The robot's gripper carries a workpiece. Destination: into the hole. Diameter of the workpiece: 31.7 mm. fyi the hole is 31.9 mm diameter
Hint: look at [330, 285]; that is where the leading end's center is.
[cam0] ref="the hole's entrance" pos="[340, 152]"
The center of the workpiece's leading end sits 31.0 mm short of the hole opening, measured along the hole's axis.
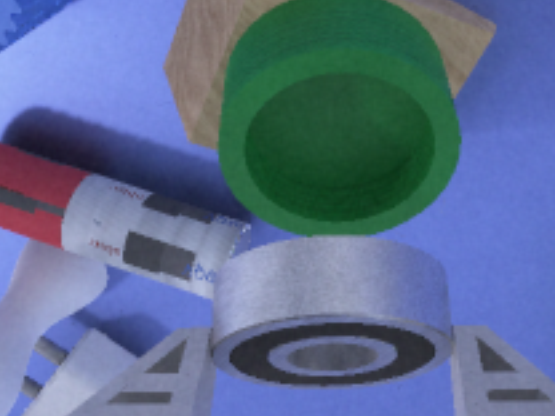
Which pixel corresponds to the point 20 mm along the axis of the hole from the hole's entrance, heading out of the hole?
[346, 237]

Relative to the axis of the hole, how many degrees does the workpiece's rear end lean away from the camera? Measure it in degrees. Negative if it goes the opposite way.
+20

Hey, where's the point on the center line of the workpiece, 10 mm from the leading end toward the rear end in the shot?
[332, 356]

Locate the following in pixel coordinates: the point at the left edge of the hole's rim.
[244, 158]

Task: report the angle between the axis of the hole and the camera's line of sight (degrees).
39°

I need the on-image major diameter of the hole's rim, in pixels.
191 px

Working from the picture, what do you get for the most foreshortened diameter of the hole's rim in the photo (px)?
148 px

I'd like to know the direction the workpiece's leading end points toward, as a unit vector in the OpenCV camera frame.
[-0.04, -0.87, 0.50]

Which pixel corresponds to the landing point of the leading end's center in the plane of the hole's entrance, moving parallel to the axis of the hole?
[324, 145]

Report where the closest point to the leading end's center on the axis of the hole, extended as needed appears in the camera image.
[350, 293]

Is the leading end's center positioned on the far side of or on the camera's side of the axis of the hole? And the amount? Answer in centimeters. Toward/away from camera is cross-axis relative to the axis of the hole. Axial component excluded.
camera's side, 0.19 cm
